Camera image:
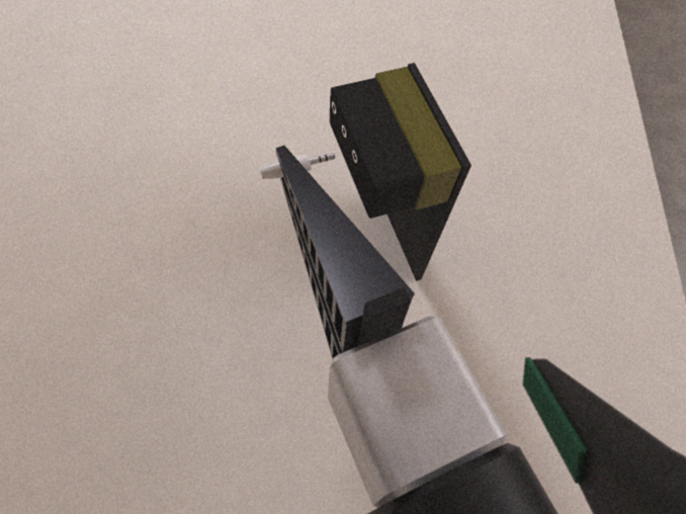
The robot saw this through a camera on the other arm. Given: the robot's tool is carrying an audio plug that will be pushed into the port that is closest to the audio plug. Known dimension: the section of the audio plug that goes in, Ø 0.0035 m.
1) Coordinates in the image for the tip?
(334,155)
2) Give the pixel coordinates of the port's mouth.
(354,156)
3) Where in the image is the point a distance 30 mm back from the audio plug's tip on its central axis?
(278,169)
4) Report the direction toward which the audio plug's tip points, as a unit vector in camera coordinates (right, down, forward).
[0.95, -0.25, 0.18]
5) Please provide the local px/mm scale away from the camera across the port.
0.5
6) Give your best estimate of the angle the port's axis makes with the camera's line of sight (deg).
75.6°
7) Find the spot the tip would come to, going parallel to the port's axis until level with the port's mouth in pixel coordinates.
(352,151)
